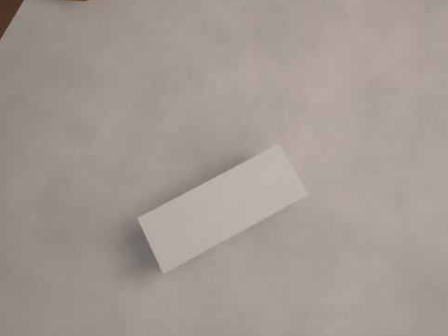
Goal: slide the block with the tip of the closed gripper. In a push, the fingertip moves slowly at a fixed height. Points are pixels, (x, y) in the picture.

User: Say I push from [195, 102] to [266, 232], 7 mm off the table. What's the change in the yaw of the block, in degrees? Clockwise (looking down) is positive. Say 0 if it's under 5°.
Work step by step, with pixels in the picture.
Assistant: In the picture, it goes mostly down.
The center of mass is at [224, 208].
The push's line passes right of the center of mass.
Pushing down, right of the center of mass, turns it clockwise.
Answer: 53
